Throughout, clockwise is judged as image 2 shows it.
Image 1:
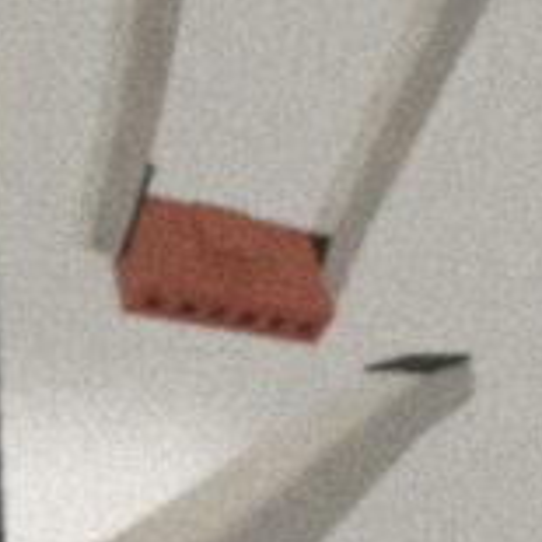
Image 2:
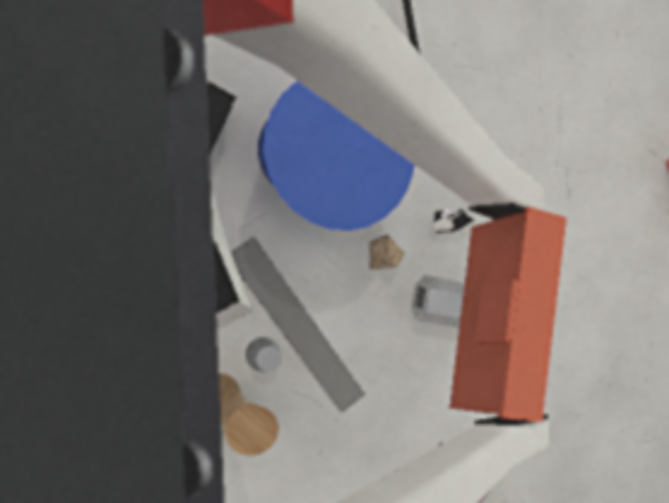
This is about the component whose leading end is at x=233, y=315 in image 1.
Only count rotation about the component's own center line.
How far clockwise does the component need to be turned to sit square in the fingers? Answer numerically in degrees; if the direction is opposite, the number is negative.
-9.4
